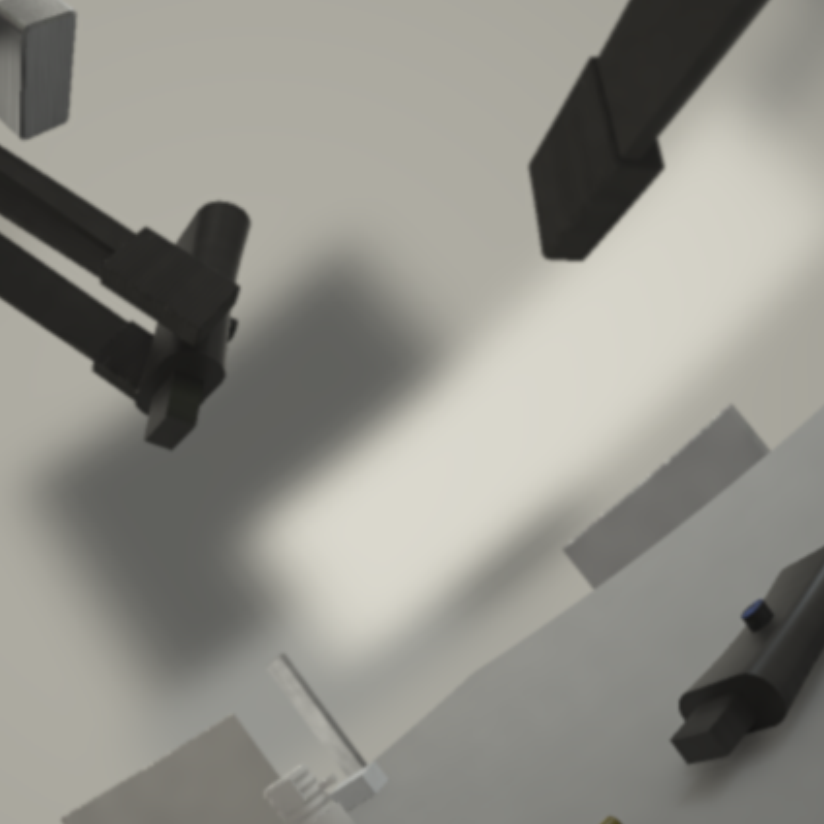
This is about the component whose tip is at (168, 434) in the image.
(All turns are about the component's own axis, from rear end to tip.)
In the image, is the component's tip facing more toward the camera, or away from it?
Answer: Toward
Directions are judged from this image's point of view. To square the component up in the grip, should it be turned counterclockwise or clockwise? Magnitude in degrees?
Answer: Counterclockwise, 15 degrees
